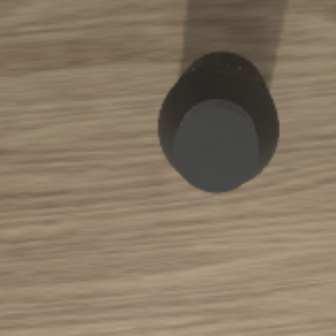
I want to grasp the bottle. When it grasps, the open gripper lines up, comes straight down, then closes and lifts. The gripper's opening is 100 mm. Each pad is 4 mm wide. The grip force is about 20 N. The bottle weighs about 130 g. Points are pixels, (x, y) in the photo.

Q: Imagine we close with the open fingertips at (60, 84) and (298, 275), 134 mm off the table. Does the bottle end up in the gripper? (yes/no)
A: no
